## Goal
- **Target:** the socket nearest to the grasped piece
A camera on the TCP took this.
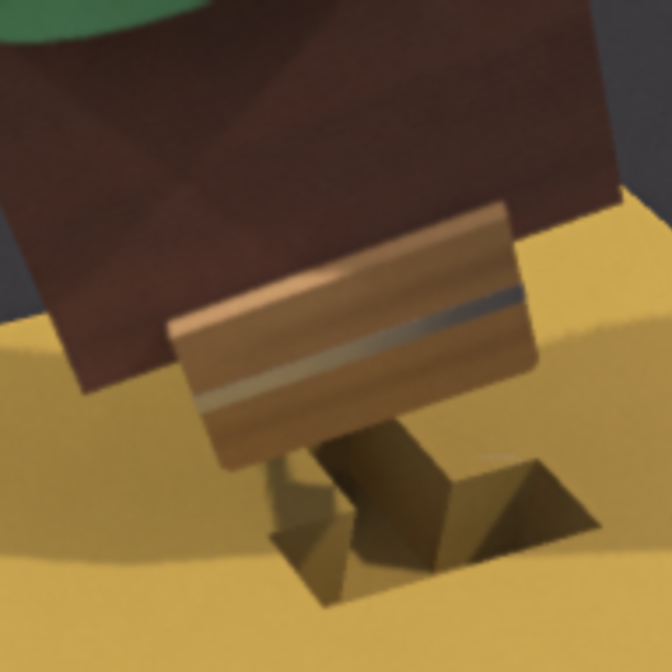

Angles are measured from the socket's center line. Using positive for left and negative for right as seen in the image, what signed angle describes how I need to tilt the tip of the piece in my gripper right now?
21°
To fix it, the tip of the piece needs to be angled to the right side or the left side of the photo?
It needs to be angled to the left side.
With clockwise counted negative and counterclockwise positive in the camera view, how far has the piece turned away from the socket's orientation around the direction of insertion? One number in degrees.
-21°
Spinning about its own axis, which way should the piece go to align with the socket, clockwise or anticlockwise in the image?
It should go anticlockwise.
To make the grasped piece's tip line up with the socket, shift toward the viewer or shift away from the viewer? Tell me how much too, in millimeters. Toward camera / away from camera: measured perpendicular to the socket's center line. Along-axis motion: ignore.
1.0 mm away
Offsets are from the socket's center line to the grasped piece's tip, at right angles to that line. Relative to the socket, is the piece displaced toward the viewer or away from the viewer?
Toward the viewer
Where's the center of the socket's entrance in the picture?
[386, 474]
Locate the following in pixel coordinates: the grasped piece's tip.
[357, 335]
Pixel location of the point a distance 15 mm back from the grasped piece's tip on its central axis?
[299, 142]
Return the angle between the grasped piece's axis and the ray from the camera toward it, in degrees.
55
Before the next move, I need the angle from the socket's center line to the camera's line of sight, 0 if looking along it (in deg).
53
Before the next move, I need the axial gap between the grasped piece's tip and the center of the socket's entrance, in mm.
12.0
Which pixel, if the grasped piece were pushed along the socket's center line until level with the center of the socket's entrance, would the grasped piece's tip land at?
[335, 476]
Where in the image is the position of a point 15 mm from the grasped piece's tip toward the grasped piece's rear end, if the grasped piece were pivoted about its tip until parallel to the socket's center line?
[389, 127]
